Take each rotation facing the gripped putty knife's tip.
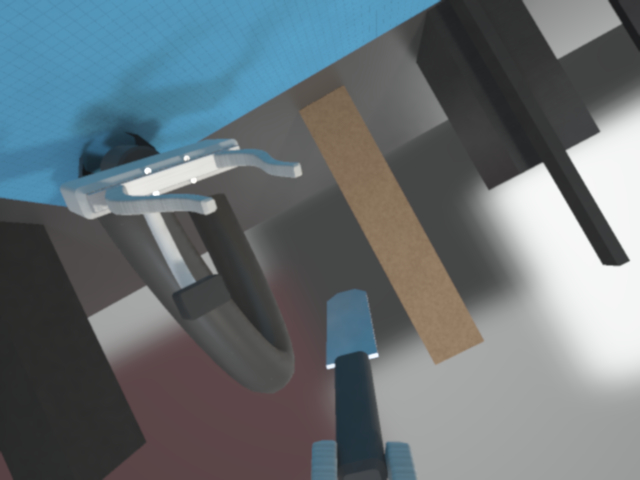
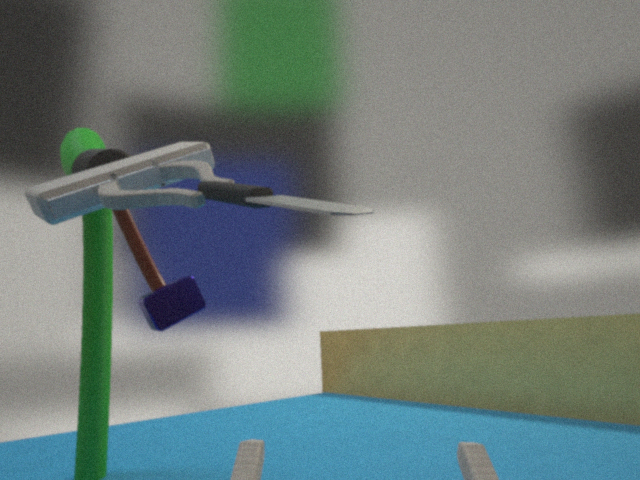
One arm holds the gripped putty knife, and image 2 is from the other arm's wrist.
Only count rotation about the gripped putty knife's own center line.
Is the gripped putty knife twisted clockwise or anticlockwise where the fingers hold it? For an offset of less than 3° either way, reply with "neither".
clockwise

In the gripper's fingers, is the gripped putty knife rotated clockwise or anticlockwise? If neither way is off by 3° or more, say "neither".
clockwise
